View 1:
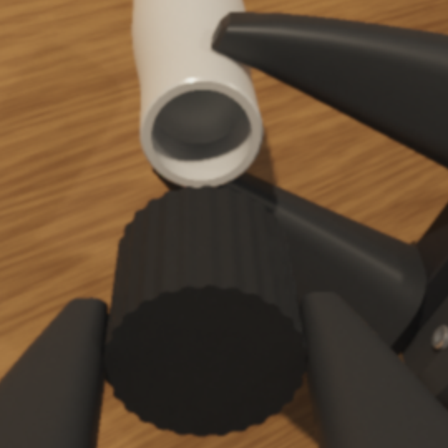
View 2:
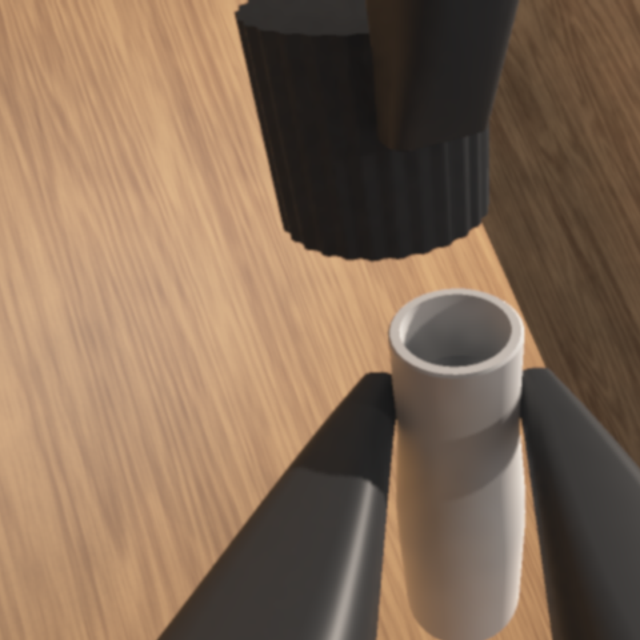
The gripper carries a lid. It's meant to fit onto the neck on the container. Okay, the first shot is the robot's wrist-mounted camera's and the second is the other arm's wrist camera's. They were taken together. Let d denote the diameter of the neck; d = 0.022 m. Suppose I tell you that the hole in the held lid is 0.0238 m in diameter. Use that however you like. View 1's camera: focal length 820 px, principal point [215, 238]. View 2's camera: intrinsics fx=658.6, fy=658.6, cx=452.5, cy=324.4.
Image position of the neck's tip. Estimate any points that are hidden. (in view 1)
[201, 136]
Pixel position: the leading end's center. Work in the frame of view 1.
[203, 259]
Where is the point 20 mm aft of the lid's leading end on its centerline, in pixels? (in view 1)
[205, 342]
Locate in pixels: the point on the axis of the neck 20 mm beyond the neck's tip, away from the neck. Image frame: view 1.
[208, 193]
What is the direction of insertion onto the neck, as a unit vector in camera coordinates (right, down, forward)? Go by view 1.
[-0.06, -0.56, 0.83]
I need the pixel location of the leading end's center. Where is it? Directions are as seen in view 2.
[385, 205]
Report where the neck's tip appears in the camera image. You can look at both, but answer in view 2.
[455, 328]
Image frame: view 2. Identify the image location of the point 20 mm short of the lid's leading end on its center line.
[368, 47]
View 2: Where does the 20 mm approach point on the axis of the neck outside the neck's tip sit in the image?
[452, 220]
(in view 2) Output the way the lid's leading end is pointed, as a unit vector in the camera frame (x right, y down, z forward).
[0.04, 0.79, 0.62]
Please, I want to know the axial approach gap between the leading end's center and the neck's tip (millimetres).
24.6 mm
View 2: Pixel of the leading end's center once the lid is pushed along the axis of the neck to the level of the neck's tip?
[399, 343]
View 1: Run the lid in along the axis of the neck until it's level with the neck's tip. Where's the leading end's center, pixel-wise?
[196, 181]
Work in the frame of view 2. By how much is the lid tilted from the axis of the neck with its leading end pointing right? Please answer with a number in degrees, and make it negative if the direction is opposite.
1
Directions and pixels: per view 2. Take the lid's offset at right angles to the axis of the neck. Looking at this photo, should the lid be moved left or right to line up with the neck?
It should be moved right.
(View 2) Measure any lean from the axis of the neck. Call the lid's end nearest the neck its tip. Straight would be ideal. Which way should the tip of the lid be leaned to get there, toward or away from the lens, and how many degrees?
Away from the lens, 2°
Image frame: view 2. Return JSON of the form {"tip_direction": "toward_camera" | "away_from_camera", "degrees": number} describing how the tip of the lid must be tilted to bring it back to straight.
{"tip_direction": "away_from_camera", "degrees": 2}
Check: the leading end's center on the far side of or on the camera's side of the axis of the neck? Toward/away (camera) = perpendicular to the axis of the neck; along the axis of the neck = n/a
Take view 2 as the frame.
camera's side
